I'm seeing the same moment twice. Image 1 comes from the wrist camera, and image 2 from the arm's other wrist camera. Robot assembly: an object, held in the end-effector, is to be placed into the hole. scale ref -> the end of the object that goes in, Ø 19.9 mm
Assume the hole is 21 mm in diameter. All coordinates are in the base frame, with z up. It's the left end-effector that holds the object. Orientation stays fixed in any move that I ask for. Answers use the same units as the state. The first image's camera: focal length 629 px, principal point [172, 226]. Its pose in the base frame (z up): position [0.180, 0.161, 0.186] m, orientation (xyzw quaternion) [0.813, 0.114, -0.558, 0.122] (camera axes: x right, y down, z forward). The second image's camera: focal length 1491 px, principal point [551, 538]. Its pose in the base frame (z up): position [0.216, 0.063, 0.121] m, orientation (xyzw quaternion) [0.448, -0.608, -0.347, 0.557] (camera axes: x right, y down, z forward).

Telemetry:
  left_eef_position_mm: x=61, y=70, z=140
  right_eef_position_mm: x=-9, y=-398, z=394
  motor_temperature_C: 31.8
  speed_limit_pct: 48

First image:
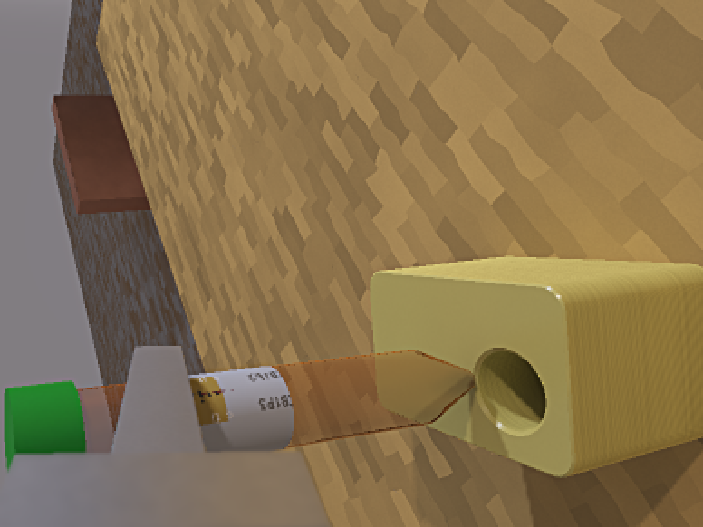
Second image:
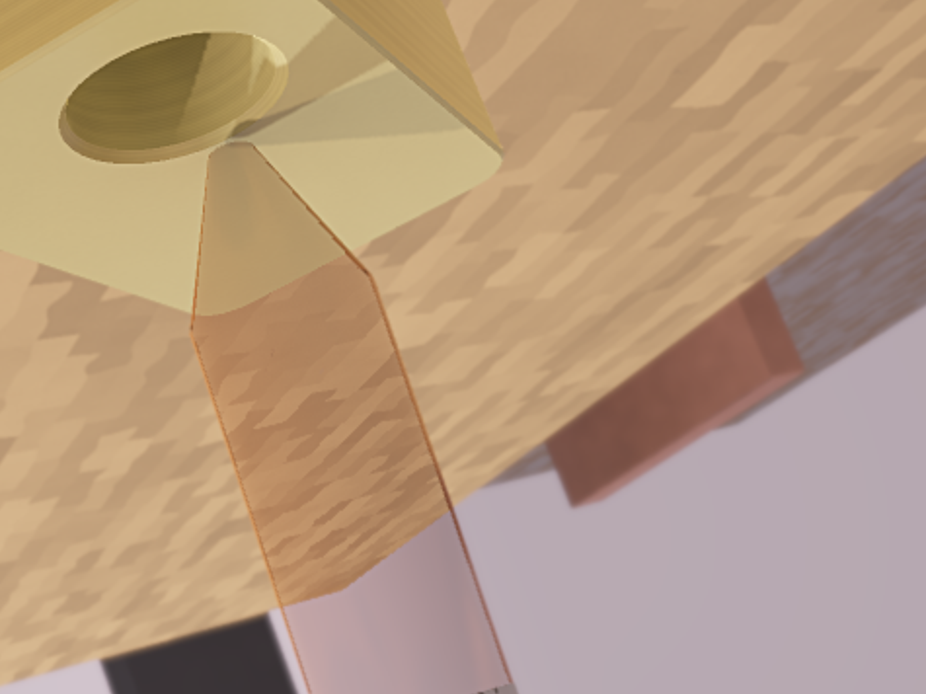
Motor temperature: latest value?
31.8 C
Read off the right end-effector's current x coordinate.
-9 mm
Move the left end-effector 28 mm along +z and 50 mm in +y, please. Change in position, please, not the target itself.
x=0, y=50, z=28
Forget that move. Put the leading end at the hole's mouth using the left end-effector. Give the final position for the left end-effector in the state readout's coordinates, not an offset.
x=72, y=73, z=138
